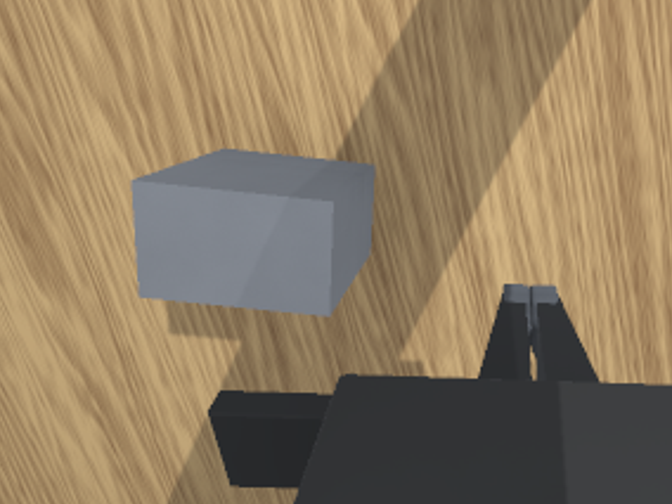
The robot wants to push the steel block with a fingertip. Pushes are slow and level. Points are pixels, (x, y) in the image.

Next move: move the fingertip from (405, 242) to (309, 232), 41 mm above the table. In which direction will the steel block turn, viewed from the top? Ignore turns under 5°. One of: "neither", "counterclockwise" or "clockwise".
neither
